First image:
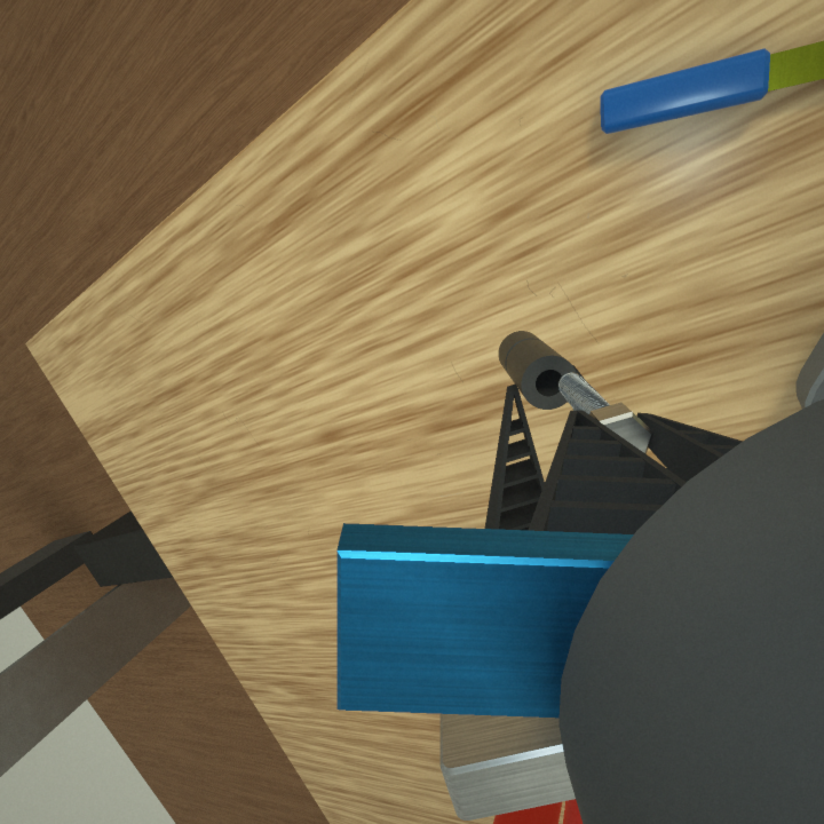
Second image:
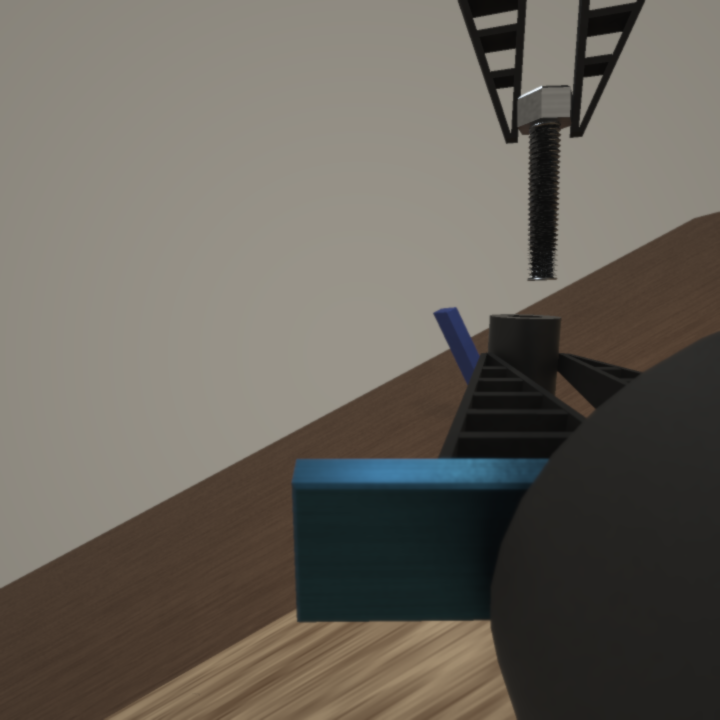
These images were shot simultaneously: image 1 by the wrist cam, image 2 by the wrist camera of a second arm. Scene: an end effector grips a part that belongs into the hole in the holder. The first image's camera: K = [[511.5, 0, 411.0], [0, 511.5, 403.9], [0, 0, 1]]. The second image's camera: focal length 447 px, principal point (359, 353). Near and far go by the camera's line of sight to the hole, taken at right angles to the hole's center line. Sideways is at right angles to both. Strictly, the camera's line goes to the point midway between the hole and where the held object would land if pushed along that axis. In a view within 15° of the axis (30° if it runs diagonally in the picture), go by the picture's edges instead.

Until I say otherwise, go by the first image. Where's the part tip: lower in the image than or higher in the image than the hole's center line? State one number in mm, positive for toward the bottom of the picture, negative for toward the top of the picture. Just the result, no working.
-2

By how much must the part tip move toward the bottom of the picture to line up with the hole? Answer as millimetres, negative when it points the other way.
2

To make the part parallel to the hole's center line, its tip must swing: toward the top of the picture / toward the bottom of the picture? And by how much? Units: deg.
0°

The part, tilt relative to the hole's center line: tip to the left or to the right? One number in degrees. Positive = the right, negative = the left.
3

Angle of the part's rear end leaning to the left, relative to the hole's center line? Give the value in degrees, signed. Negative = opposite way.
3

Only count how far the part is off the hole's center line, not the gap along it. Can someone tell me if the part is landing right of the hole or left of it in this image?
It's landing right of it.

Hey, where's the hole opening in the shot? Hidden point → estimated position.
(549, 383)

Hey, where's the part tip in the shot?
(570, 384)

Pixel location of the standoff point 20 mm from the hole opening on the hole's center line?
(566, 401)

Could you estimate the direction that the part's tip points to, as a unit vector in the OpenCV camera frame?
[0.05, -0.31, 0.95]

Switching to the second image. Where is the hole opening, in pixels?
(524, 316)

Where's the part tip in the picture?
(542, 280)

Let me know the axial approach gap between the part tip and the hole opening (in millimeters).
10 mm

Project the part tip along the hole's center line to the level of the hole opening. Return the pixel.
(539, 316)

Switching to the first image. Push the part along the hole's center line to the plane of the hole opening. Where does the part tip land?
(562, 376)

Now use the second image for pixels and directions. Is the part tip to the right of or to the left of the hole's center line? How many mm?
Right, 4 mm

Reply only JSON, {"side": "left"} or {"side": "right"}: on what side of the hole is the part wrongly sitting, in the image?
{"side": "right"}
